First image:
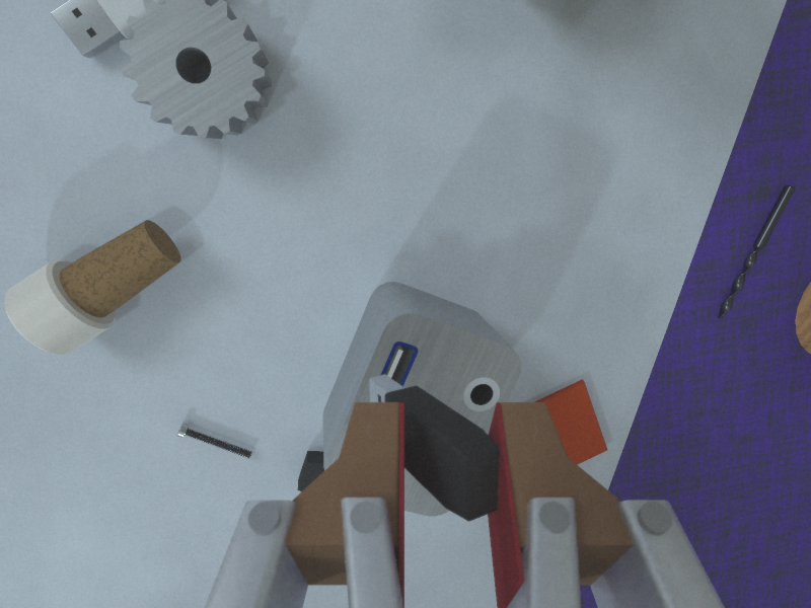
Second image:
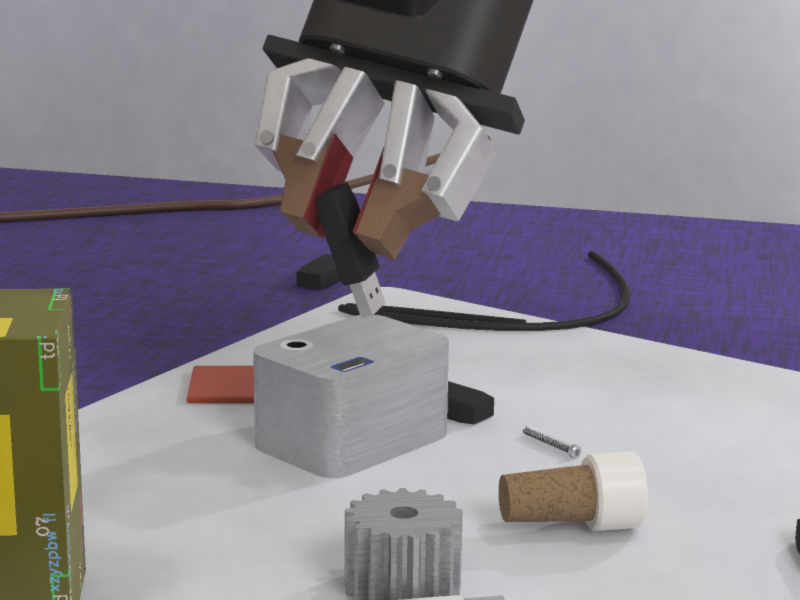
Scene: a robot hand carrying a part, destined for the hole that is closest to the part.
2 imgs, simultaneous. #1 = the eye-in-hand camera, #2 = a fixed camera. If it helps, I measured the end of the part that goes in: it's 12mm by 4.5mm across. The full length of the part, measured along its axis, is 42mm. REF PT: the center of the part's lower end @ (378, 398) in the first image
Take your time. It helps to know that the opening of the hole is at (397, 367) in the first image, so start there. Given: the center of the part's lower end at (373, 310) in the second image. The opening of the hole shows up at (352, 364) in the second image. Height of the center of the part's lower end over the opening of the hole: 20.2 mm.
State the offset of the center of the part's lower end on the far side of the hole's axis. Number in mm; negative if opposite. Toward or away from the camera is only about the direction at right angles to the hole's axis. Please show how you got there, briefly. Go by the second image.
The second image: tip at (373, 310), hole at (352, 364)
The first image: tip at (378, 398), hole at (397, 367)
Let g be the gap along the axis, d the offset away from the second image's camera, and s the offset to the right in the second image
s ≈ 6.9 mm
In the second image it looks 17.6 mm out along the axis: 0.94 g + 0.34 d = 17.6
In the first image it looks 5.5 mm out along the axis: 0.43 g + 0.9 d + 0.06 s = 5.5
Solving: g = 20.2 mm, d = -4.0 mm
So: -4.0
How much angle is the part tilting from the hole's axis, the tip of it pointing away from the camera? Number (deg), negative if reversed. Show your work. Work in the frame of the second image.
If it were straight, the part would be seen about 72° from end-on
It's seen about 76° from end-on
Its back end leans 76 - 72 = 4° away from the camera, so its tip points towards the camera
So: -4
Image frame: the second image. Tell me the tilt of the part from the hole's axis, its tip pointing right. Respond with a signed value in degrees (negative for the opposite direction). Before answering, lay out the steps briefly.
Tip at (373, 310)
30 mm back along its center line: (343, 225)
If it were straight, that would be at (374, 221)
The difference has a component of 30.8 px left
At about 3.1 px/mm, that's 30.8 / 3.1 = 9.9 mm
Its back end leans asin(9.9 / 30) = 19° that way, so its tip points right
So: 19
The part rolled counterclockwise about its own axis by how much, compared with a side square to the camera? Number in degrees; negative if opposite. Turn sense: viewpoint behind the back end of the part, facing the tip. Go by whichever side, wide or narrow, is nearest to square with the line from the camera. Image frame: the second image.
-27
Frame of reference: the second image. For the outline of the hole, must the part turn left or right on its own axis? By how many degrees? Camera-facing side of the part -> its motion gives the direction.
Left, 23 degrees
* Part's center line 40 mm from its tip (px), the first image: (476, 478)
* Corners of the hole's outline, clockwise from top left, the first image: (397, 344), (414, 350), (397, 389), (380, 384)
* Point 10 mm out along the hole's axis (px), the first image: (403, 382)
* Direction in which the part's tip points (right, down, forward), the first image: [-0.48, -0.20, 0.86]
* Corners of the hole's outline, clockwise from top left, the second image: (333, 366), (360, 357), (371, 361), (344, 370)
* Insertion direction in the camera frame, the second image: [-0.01, 0.95, 0.30]
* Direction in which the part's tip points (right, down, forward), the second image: [0.32, 0.92, 0.23]
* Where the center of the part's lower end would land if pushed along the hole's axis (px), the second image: (373, 368)
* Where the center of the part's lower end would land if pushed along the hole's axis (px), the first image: (369, 365)
